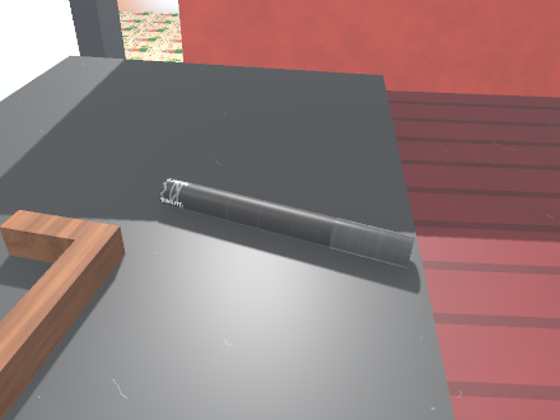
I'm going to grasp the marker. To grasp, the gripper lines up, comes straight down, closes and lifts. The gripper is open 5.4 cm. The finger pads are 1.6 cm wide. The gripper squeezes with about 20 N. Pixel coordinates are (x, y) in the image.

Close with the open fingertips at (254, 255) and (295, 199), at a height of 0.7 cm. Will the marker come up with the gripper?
Yes
